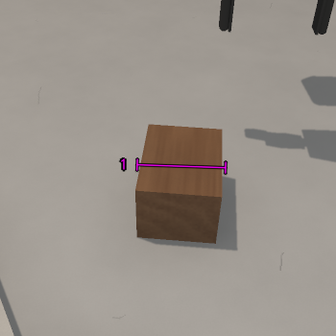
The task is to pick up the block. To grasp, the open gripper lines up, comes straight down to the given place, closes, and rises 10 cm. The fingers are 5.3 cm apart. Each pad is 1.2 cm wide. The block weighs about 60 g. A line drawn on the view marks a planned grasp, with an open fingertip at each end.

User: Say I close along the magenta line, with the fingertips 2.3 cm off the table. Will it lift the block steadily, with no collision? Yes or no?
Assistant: Yes
